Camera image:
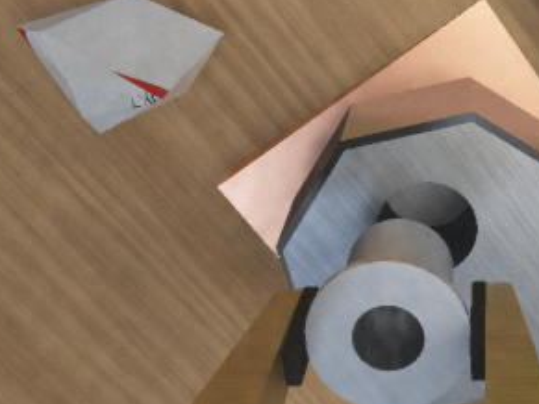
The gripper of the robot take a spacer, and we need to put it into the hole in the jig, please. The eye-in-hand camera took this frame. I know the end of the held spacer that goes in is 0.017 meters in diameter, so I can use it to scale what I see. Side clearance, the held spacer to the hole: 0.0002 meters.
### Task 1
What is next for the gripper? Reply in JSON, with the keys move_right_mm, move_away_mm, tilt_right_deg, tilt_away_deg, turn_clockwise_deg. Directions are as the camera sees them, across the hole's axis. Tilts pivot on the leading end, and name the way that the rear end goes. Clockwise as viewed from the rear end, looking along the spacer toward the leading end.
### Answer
{"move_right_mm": 4.0, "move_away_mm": -2.0, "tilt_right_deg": 2, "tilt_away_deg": 2, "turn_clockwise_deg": 0}

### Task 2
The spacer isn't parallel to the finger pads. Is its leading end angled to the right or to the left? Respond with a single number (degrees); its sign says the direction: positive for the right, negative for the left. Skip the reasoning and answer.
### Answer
-1
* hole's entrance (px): (427,229)
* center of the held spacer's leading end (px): (400,268)
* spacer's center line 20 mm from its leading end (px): (391,322)
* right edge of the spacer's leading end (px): (453,272)
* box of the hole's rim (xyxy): [376, 181, 477, 275]
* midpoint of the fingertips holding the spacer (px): (396,298)
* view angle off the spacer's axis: 23°
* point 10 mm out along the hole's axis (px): (426,253)
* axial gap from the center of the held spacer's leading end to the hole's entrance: 12 mm
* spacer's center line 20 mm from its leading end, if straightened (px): (395,328)
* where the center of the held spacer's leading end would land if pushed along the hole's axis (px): (403,238)
